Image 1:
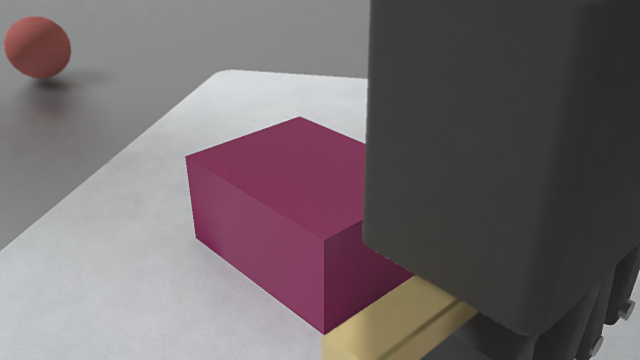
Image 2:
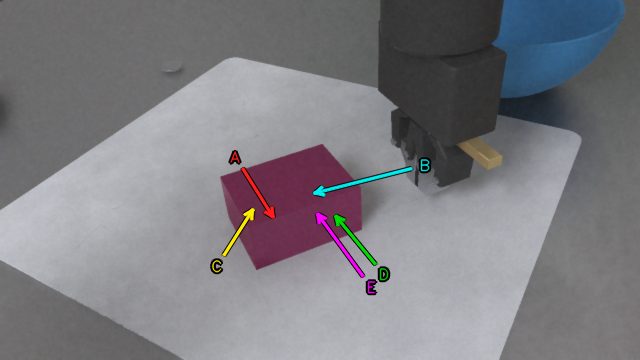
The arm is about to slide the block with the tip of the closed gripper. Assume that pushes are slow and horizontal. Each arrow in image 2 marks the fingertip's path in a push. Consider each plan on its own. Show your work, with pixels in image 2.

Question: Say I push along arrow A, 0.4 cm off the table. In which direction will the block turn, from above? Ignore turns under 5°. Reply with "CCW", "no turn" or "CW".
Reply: Center of mass: (291, 203)
Path: (242, 168) to (272, 216)
Looking along the push, its line passes 1.0 cm right of the center of mass.
Pushing on the right turns it counterclockwise.
Answer: CCW

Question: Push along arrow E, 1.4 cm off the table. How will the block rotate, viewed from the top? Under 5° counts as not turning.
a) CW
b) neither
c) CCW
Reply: Center of mass: (291, 203)
Path: (362, 275) to (317, 214)
Looking along the push, its line passes 1.0 cm right of the center of mass.
Pushing on the right turns it counterclockwise.
Answer: c
